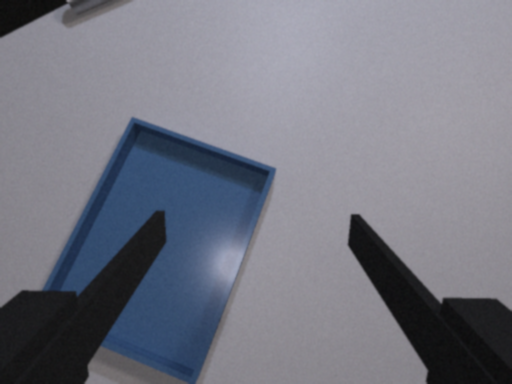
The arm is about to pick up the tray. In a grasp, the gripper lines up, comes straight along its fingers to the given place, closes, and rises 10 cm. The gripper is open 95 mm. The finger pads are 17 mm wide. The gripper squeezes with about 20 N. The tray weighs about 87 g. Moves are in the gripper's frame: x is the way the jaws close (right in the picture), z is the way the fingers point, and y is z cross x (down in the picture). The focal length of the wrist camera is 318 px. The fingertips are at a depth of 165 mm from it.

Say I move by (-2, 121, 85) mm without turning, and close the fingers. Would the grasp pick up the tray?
No
